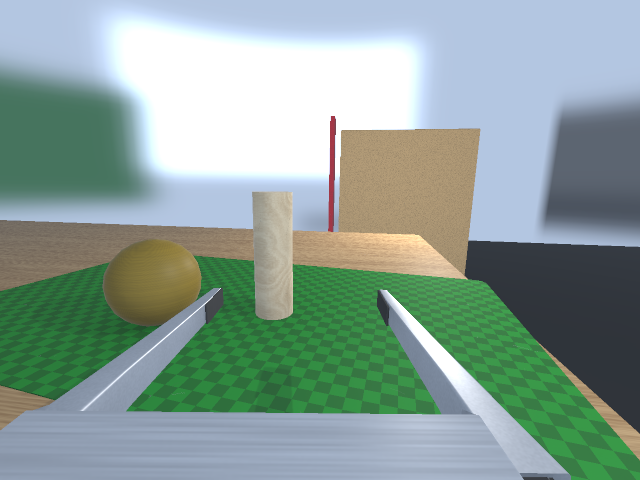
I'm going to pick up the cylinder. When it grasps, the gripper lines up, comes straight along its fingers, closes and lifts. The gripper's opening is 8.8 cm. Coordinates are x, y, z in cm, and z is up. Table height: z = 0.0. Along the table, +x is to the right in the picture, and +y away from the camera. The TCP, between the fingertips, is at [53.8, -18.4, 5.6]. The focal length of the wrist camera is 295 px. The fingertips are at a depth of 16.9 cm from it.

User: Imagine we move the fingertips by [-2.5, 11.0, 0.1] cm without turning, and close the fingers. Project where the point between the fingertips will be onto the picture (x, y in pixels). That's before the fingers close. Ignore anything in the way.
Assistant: [280, 251]

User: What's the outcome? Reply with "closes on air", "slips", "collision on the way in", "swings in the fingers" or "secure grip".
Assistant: secure grip

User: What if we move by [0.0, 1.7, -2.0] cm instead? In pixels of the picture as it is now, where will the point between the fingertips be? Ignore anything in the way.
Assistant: [301, 316]

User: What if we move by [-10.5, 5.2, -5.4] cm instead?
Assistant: [169, 336]

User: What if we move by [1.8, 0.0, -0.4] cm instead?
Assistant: [330, 303]

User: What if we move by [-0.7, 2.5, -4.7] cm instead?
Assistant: [291, 348]

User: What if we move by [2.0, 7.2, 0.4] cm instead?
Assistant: [330, 258]

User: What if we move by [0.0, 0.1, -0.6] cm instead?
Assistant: [300, 306]
